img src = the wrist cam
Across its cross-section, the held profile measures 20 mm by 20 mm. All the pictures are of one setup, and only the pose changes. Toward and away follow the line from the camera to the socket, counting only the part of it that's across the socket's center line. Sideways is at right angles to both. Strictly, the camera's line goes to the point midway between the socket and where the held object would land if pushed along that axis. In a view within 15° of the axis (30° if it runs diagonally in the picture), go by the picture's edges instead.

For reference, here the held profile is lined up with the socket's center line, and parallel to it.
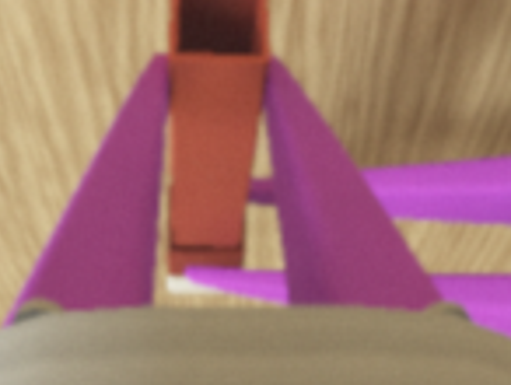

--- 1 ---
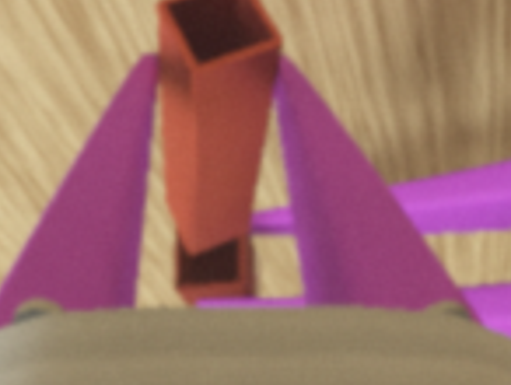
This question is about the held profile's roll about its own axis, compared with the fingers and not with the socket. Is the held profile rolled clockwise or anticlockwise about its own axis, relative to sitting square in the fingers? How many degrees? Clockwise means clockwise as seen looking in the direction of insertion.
anticlockwise, 24.6°

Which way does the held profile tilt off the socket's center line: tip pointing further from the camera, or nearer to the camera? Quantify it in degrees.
further, 7.9°

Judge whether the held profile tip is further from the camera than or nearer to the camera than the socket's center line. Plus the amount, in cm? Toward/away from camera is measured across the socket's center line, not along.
further, 0.01 cm

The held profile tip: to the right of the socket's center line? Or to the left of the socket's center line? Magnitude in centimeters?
right, 0.57 cm

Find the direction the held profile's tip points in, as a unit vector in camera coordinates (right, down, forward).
[-0.03, 0.62, 0.78]

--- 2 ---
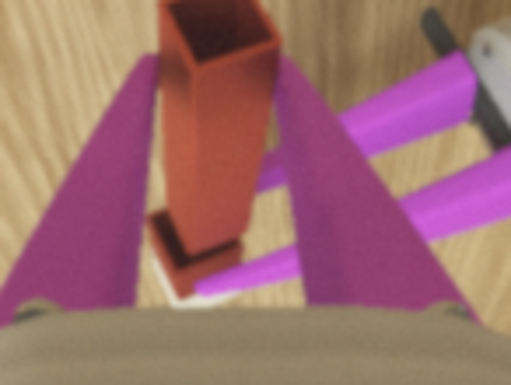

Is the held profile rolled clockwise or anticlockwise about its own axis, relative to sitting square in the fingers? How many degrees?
anticlockwise, 23.7°

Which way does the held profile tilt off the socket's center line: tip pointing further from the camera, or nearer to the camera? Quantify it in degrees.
further, 3.9°

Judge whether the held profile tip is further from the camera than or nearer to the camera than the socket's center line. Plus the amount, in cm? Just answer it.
further, 0.14 cm

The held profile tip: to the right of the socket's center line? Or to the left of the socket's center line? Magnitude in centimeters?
right, 0.41 cm

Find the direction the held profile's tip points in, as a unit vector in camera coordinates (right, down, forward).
[-0.03, 0.62, 0.78]

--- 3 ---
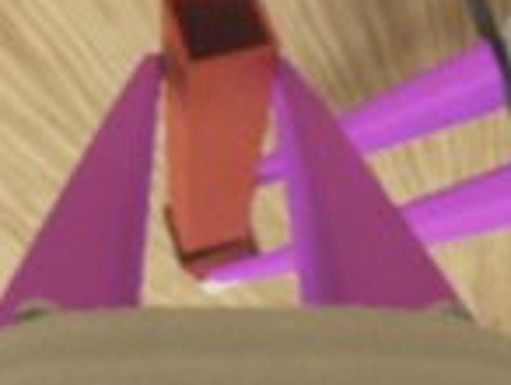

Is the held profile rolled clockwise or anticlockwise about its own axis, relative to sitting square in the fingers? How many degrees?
anticlockwise, 17.3°

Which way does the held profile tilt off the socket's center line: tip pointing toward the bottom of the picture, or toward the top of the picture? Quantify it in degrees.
down, 5.9°

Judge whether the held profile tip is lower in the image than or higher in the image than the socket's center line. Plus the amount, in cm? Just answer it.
lower, 0.24 cm

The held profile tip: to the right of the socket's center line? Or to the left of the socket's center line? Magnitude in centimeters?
right, 0.58 cm

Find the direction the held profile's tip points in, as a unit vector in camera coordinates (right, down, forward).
[-0.03, 0.62, 0.78]

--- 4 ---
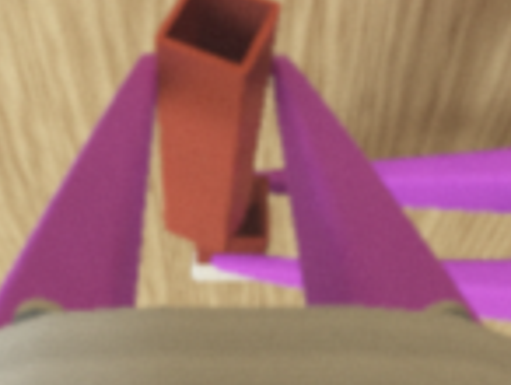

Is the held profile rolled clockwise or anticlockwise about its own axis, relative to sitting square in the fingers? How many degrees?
clockwise, 24.1°

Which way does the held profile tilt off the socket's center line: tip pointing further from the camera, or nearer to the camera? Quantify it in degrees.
0.0°

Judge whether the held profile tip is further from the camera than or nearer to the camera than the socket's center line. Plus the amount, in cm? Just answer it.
nearer, 0.76 cm

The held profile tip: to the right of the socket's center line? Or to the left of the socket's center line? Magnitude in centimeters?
left, 0.76 cm

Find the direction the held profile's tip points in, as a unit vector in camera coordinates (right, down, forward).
[-0.03, 0.62, 0.78]

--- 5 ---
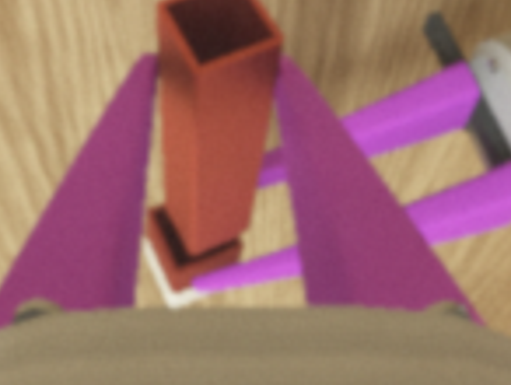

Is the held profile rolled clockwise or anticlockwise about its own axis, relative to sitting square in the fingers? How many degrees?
anticlockwise, 26.5°

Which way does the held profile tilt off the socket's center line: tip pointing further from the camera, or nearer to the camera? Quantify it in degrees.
nearer, 0.5°

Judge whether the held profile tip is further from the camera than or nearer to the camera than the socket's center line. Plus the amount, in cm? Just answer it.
further, 0.18 cm

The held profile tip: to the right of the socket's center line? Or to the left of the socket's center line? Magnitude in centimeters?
right, 0.27 cm

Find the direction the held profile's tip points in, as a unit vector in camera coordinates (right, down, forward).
[-0.03, 0.62, 0.78]

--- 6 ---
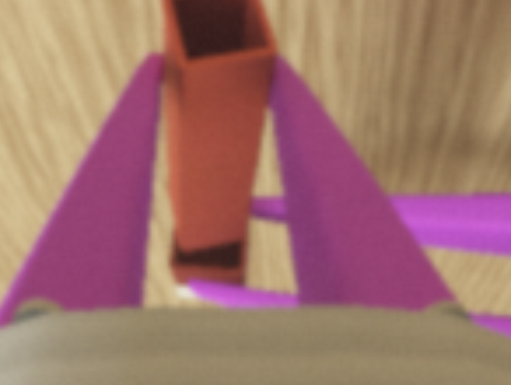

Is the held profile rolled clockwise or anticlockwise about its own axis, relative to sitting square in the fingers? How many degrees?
anticlockwise, 13.1°

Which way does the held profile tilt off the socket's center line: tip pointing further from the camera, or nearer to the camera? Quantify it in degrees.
nearer, 3.5°

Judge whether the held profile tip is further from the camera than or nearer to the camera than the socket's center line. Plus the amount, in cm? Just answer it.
further, 0.28 cm

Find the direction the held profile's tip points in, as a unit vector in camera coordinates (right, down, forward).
[-0.03, 0.62, 0.78]

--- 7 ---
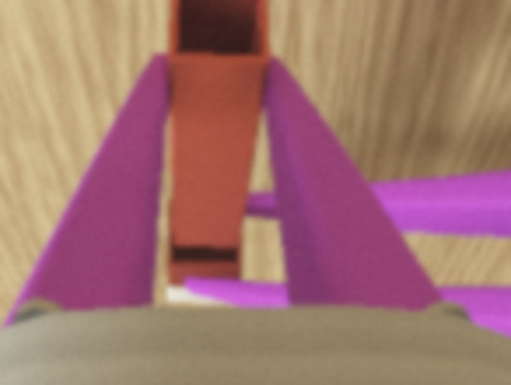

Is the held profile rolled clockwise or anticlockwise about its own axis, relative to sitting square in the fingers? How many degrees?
0.0°

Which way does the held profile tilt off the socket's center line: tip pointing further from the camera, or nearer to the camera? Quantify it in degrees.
0.0°

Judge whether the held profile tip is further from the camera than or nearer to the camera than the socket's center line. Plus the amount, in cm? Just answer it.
further, 0.01 cm

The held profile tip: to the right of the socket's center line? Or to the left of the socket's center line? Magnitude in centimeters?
right, 0.01 cm

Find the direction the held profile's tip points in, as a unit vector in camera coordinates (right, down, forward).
[-0.03, 0.62, 0.78]
